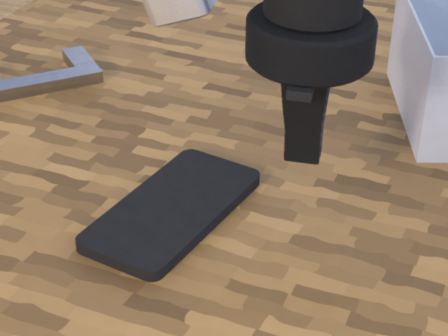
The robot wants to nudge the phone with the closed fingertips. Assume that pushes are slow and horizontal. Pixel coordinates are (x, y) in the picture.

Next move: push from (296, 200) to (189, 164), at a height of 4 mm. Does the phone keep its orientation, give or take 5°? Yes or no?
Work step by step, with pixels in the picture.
In the picture, it goes mostly left.
The center of mass is at (173, 209).
The push's line passes above the center of mass.
Pushing left, above the center of mass, turns it counterclockwise.
Answer: No
